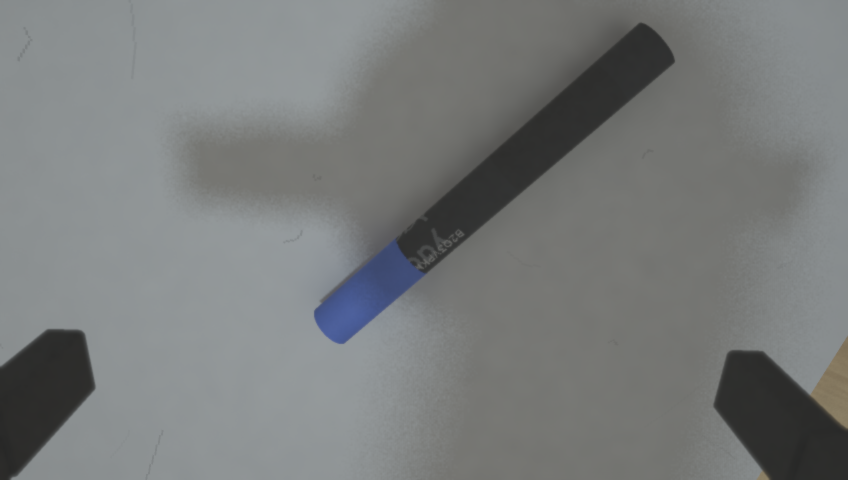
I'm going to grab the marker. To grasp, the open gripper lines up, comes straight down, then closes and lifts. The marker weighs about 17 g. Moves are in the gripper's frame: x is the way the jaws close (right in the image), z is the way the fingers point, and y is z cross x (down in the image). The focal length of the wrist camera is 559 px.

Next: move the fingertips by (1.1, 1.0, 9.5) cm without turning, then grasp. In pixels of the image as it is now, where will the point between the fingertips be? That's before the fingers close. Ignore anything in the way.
(447, 231)

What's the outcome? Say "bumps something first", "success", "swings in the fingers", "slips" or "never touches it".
slips

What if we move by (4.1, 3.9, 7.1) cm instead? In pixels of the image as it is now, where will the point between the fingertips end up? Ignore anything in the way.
(543, 349)

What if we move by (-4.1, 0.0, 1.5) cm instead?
(190, 315)

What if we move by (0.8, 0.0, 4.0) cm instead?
(447, 270)
